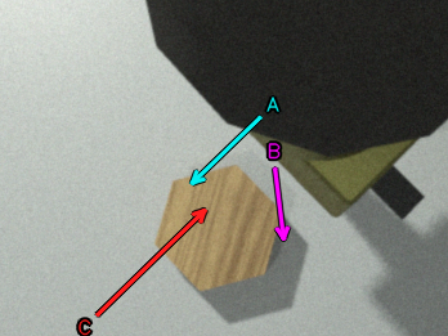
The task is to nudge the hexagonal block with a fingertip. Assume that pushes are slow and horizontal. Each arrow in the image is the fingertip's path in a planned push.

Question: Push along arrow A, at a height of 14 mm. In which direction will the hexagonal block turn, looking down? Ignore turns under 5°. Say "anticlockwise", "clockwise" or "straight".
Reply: anticlockwise
